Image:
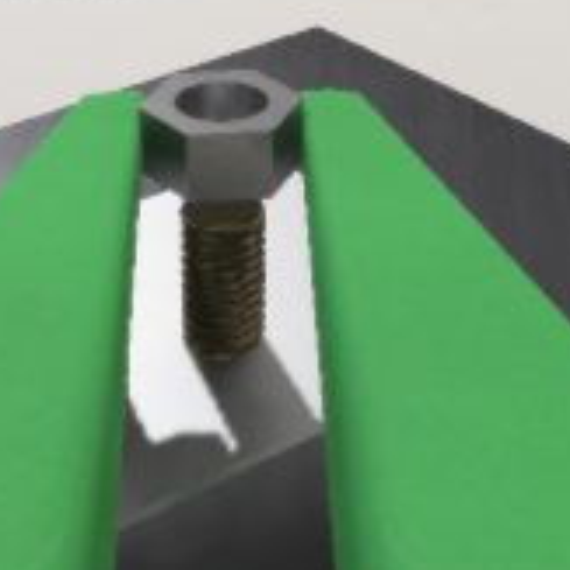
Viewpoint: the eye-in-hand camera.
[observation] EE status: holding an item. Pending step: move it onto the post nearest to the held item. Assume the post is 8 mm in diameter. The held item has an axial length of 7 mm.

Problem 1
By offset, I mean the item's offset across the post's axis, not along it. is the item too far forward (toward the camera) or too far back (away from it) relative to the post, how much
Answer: too far back, 1.3 mm

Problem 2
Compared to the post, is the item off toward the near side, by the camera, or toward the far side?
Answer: Toward the far side, 1.3 mm.

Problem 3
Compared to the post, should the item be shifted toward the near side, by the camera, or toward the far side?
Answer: Toward the near side, 1.3 mm.
